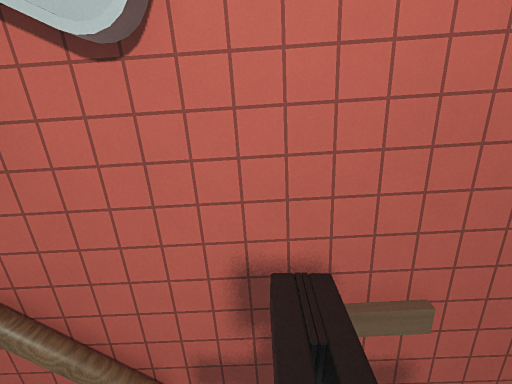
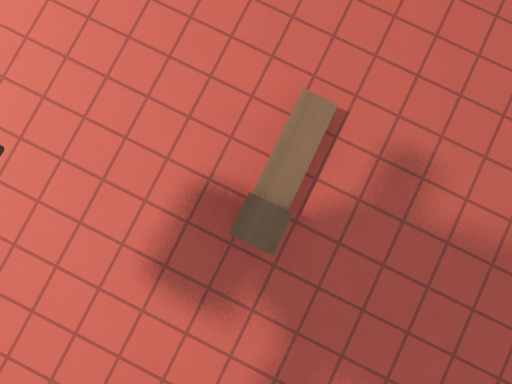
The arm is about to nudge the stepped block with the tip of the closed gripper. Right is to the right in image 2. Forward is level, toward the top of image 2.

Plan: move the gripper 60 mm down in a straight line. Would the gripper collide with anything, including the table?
No
